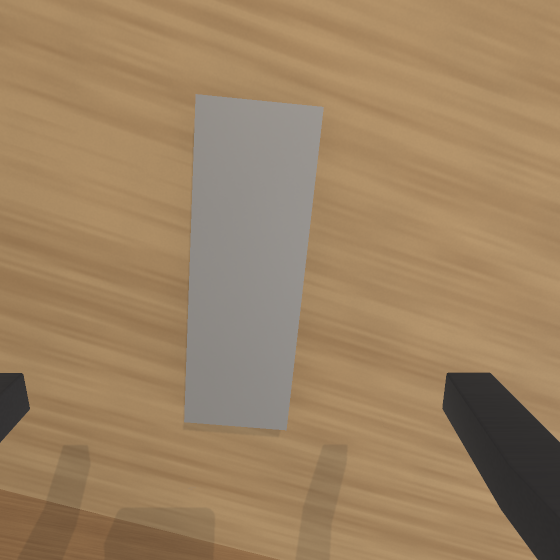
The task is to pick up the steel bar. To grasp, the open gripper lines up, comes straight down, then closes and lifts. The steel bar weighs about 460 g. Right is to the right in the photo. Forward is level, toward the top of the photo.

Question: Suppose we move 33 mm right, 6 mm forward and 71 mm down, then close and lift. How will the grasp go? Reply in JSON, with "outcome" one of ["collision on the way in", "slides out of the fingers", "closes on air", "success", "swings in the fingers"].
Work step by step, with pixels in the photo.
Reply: Open fingertips: (214, 272) and (471, 272)
Their height above the table: 5 mm
Way in: a finger hits the steel bar at (188, 290).
Answer: {"outcome": "collision on the way in"}

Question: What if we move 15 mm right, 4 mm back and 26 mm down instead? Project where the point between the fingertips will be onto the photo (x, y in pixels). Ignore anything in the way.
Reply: (296, 354)

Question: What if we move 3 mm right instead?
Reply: (248, 391)

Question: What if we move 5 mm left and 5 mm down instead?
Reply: (214, 380)

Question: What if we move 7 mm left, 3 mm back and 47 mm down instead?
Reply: (228, 321)

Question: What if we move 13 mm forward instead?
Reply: (233, 339)
